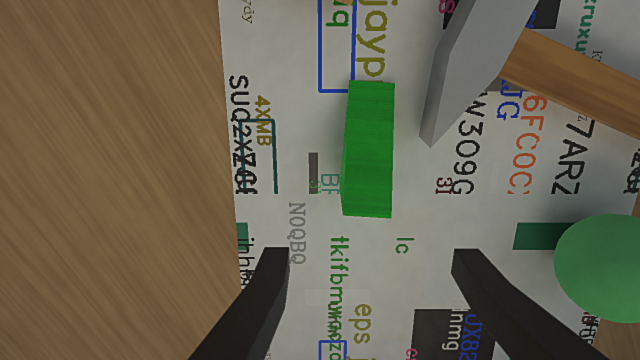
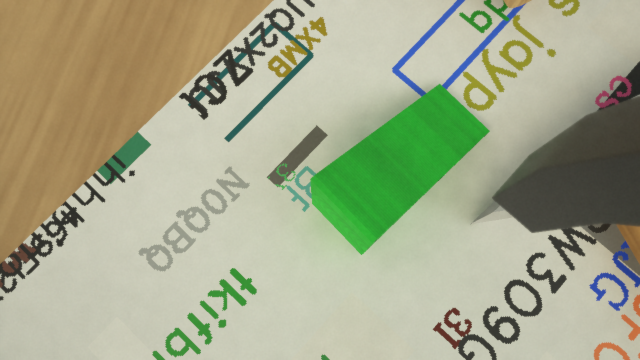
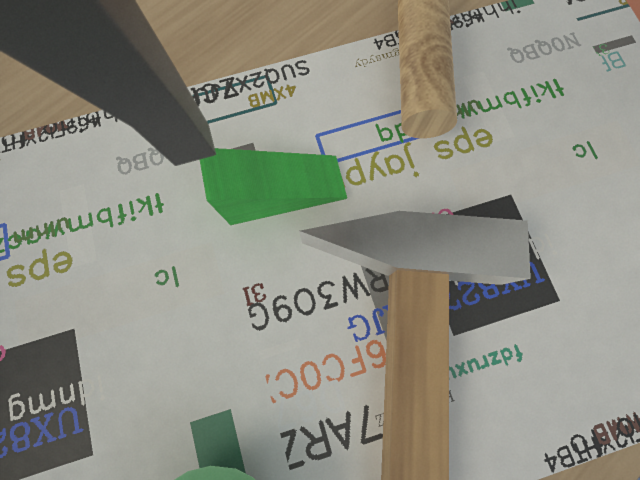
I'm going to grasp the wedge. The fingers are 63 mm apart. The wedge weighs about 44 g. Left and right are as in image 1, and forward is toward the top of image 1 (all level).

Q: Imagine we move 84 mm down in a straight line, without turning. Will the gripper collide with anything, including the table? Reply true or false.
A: false
